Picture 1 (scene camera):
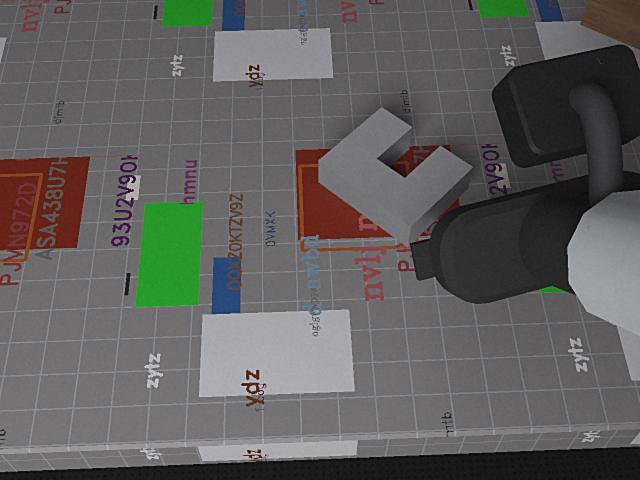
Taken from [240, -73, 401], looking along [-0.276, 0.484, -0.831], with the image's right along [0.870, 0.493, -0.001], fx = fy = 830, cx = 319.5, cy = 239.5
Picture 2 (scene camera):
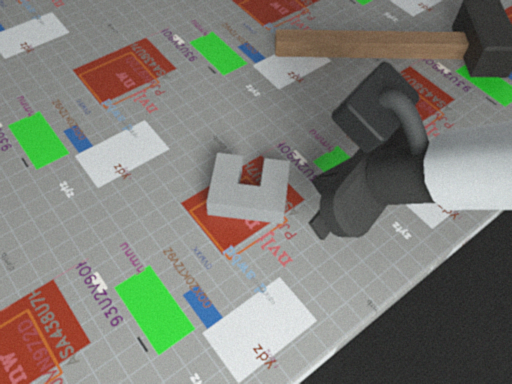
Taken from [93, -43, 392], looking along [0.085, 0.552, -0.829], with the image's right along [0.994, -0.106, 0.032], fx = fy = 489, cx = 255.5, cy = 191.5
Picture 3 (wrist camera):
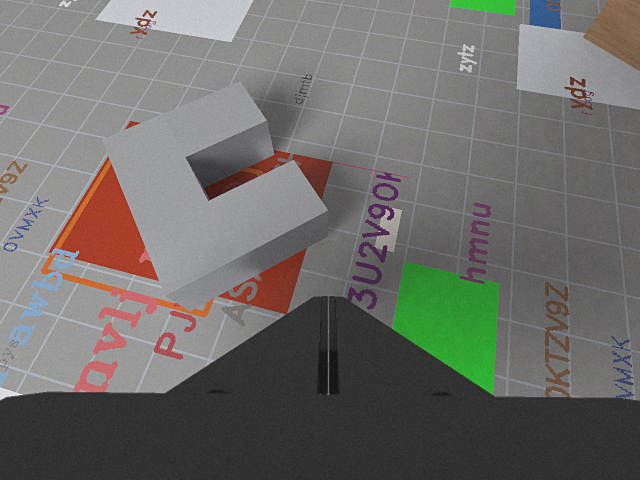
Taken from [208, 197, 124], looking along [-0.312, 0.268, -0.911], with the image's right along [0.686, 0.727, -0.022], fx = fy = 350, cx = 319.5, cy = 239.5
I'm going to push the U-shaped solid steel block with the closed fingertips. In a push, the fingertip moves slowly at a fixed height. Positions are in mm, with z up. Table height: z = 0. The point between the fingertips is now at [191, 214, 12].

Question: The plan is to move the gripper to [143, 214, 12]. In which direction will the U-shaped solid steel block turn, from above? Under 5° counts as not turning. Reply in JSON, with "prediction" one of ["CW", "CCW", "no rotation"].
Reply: {"prediction": "no rotation"}
